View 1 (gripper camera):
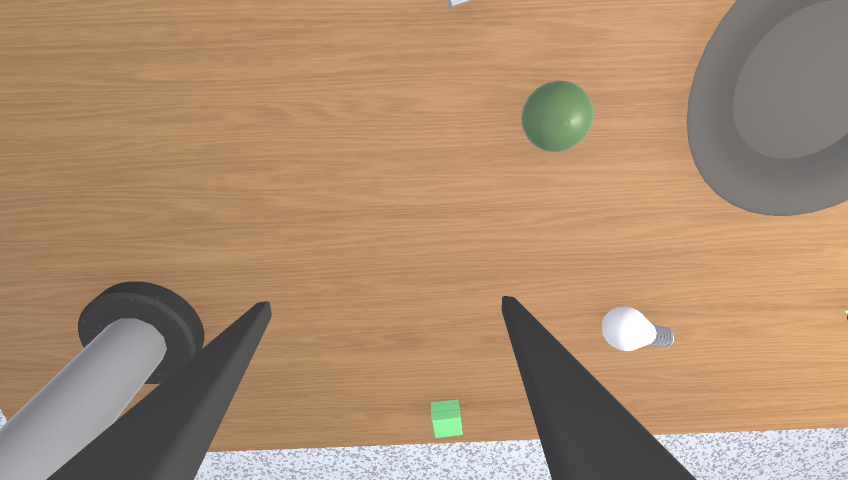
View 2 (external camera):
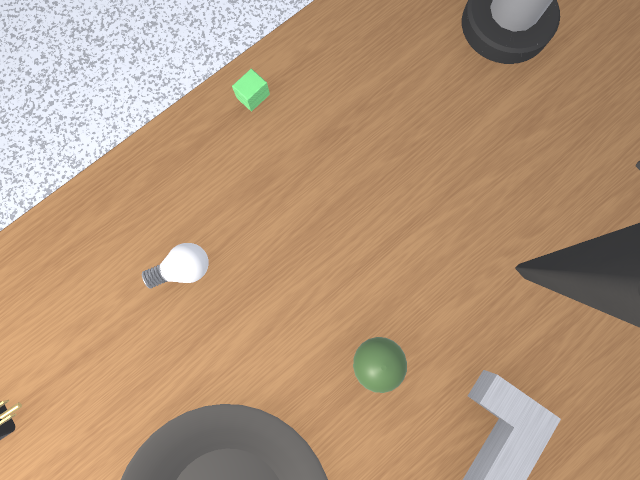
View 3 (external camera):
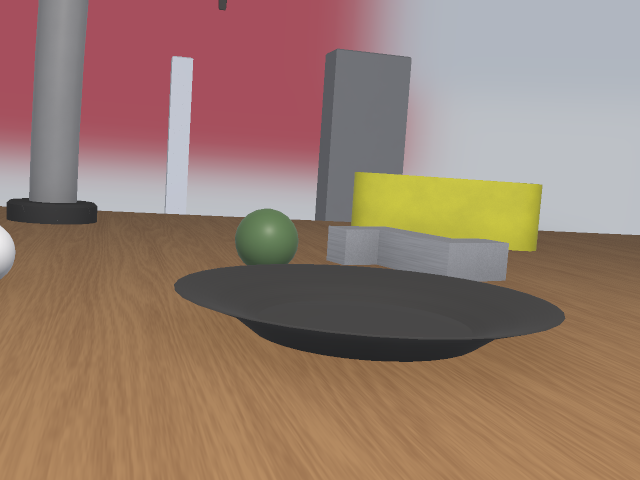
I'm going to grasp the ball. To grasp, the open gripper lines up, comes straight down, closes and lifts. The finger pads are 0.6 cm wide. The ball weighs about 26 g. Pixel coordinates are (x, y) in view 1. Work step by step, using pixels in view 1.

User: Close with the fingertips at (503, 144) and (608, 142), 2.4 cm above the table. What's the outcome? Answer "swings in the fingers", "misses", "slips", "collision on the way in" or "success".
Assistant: Way in: clear.
The fingers overlap it by 1.5 cm from their tips.
They meet a corner or a slope.
That's too steep for friction to hold.
Answer: slips
